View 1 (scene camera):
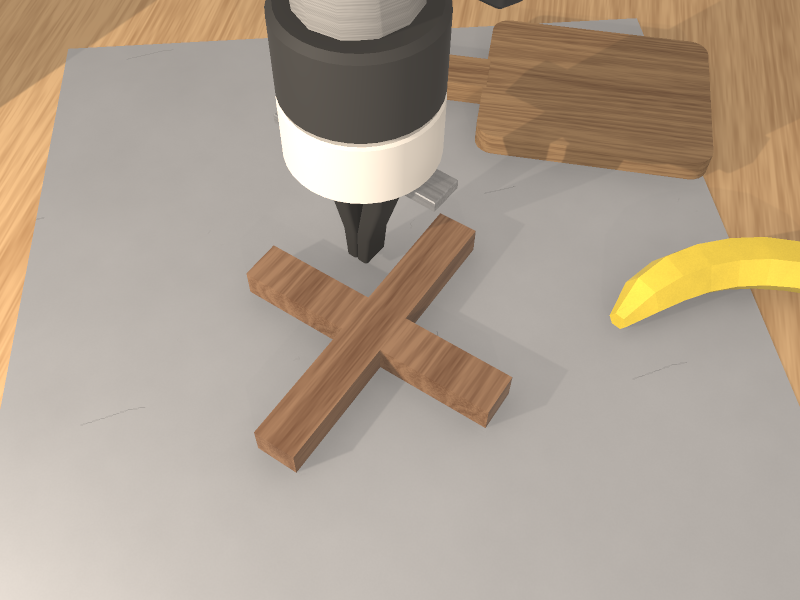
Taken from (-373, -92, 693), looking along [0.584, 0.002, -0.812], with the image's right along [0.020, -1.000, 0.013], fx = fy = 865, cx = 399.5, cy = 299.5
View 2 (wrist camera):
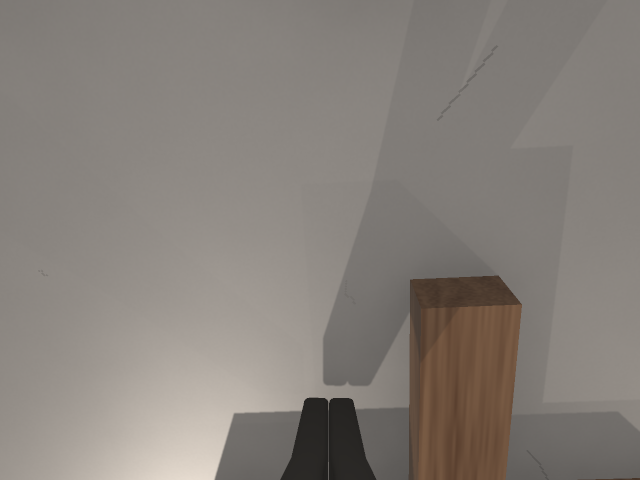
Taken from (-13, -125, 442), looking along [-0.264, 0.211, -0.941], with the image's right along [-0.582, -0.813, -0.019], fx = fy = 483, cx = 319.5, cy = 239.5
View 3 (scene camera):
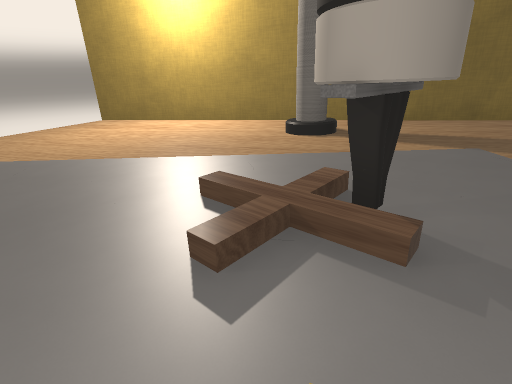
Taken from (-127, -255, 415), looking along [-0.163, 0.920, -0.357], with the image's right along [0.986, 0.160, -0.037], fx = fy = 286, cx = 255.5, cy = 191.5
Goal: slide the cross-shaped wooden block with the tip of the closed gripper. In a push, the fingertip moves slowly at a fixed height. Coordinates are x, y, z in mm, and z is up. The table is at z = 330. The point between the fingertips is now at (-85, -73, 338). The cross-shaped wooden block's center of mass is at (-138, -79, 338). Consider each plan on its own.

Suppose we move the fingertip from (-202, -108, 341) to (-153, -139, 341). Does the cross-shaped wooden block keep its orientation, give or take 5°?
No.

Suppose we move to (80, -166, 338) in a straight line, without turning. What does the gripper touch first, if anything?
The cutting board

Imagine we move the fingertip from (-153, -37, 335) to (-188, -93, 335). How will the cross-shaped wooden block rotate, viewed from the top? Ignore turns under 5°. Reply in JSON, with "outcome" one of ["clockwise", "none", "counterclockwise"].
{"outcome": "counterclockwise"}
